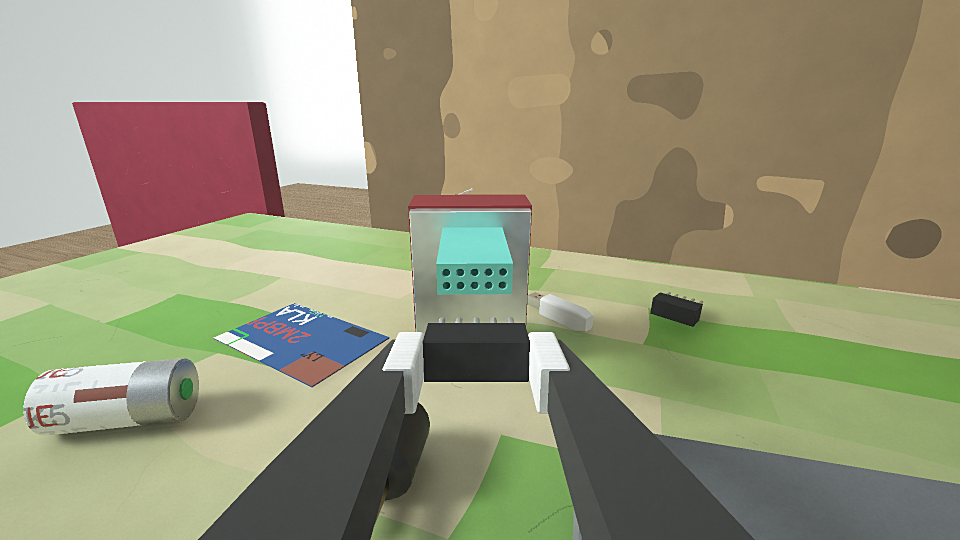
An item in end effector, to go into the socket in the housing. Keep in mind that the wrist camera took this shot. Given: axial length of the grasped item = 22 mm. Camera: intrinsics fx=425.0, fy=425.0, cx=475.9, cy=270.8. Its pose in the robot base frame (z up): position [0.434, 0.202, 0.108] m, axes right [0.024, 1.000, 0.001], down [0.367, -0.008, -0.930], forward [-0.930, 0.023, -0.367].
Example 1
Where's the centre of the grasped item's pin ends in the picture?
[476, 328]
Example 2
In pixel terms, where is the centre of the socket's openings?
[474, 279]
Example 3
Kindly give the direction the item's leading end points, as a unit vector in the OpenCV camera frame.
[0.00, -0.25, 0.97]
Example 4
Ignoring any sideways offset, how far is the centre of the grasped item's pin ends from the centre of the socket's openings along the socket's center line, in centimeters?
2.9 cm
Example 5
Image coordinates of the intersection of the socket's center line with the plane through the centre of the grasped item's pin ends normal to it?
[476, 316]
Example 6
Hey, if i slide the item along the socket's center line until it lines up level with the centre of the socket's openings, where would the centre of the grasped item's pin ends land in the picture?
[474, 289]
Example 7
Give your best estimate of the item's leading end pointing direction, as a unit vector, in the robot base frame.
[-0.99, 0.02, -0.12]
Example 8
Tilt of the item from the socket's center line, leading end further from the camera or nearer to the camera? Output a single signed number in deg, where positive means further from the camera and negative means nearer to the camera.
7
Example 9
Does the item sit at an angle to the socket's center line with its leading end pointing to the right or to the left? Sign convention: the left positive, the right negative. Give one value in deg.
-1
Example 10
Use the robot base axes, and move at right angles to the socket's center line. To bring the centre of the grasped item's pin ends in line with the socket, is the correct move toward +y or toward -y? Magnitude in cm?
0.0 cm
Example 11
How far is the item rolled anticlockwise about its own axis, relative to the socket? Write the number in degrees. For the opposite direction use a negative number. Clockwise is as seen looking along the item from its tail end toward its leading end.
0
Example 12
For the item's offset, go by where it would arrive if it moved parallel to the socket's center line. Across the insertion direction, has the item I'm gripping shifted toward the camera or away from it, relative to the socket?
It has shifted away from the camera.
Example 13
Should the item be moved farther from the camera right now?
No
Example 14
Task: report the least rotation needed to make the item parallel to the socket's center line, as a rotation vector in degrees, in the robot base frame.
[0, 7, 1]
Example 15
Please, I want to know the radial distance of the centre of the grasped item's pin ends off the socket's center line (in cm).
0.4 cm
